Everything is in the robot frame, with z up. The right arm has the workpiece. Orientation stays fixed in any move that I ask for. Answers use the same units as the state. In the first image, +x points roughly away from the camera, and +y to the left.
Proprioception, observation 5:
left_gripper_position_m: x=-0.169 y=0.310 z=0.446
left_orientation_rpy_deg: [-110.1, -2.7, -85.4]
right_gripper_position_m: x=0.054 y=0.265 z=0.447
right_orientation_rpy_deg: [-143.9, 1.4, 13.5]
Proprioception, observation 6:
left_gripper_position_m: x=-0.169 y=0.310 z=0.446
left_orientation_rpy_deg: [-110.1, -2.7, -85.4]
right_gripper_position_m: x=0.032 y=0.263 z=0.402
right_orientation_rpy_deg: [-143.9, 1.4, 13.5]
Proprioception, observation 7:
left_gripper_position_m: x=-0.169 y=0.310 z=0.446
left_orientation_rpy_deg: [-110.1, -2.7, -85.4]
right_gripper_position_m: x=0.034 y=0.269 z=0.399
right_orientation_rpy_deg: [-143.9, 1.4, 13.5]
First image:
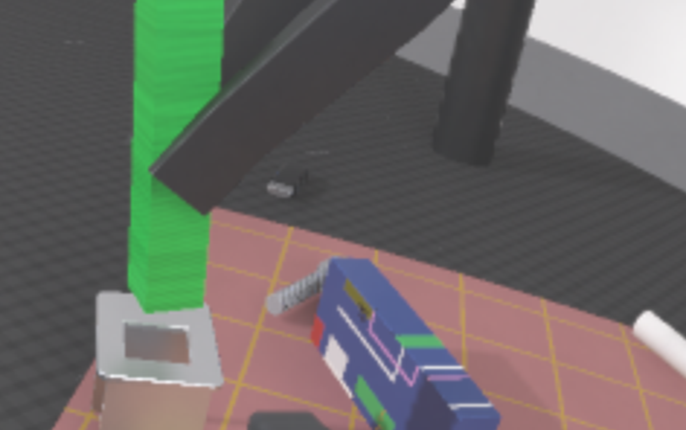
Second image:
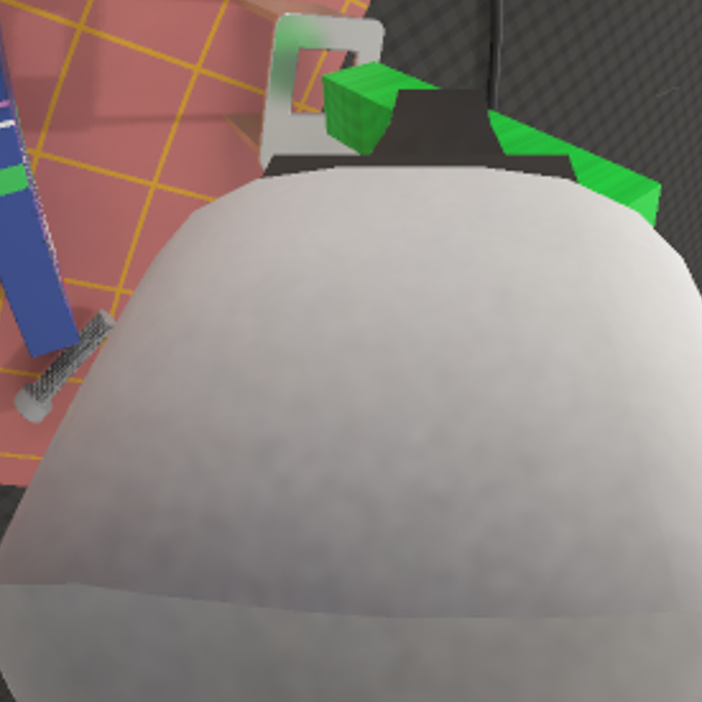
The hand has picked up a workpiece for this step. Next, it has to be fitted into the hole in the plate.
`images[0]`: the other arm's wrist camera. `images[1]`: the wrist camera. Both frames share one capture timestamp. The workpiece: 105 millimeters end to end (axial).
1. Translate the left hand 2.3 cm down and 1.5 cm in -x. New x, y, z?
x=-0.184 y=0.310 z=0.423
